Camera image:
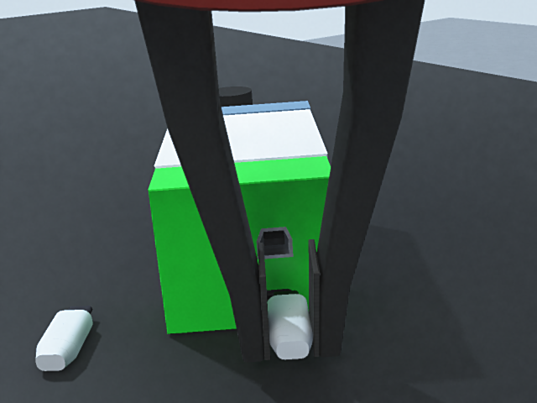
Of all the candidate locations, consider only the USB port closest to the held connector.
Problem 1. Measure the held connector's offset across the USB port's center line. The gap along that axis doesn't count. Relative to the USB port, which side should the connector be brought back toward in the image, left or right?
Left
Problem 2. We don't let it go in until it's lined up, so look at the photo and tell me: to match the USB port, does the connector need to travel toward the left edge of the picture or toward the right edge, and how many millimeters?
Toward the left edge, 2 mm
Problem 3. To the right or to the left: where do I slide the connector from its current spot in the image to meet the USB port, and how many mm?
To the left, 2 mm
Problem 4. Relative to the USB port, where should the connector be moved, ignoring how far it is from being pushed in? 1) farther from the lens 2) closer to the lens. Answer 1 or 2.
1
